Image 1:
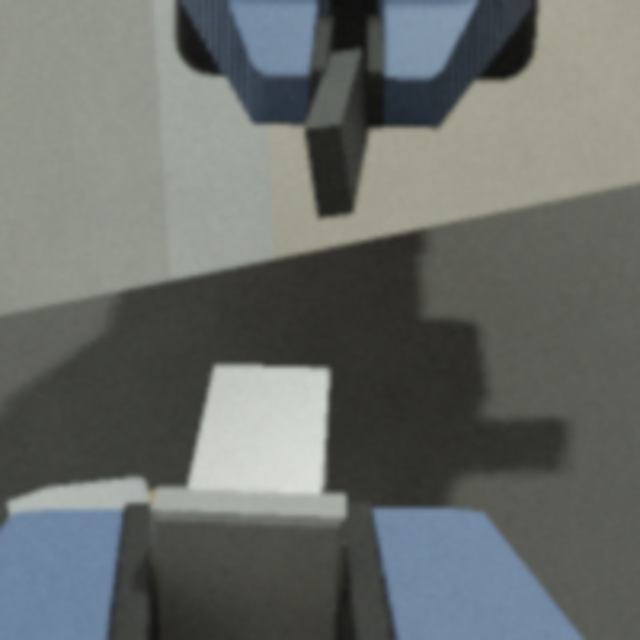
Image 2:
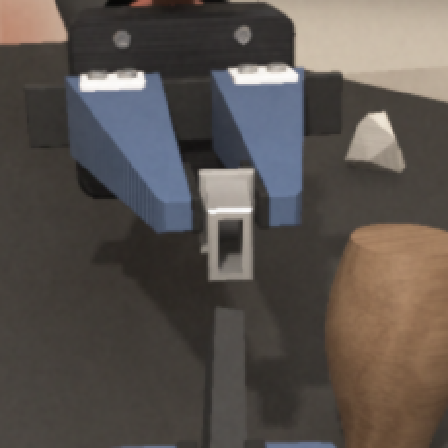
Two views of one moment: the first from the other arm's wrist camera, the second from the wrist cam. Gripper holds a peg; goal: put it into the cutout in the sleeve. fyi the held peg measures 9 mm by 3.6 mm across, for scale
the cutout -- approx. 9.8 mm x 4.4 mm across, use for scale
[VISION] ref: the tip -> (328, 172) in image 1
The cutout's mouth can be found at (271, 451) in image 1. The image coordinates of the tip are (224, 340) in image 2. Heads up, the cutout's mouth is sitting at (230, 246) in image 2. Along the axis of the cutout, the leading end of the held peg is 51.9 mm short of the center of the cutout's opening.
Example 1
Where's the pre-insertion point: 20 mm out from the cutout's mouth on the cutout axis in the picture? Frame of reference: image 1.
(285, 339)

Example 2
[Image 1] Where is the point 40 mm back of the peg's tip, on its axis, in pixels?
(349, 95)

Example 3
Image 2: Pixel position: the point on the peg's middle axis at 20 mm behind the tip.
(222, 423)

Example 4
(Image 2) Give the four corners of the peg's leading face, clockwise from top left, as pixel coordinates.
(215, 306), (244, 310), (232, 373), (205, 369)

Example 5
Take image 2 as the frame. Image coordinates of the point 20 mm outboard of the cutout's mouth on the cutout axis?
(235, 285)

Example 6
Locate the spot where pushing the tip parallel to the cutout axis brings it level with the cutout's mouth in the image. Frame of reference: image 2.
(215, 223)

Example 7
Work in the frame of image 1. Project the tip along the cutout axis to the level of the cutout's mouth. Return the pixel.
(308, 397)

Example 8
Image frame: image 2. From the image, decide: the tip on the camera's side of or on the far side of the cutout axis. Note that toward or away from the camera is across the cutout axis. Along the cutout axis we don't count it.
camera's side

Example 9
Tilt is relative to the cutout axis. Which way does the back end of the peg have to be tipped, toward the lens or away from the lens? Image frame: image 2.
Toward the lens

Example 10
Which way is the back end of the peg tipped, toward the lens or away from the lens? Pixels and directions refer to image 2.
Away from the lens

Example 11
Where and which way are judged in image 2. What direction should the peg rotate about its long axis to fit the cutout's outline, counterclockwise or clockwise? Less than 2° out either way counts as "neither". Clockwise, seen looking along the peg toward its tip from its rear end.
counterclockwise

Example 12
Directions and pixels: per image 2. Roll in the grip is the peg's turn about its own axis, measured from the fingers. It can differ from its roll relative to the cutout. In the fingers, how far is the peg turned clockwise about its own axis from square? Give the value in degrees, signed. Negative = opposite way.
10

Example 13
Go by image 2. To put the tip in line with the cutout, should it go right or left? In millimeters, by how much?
right, 2.2 mm

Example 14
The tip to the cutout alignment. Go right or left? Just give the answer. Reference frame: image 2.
right
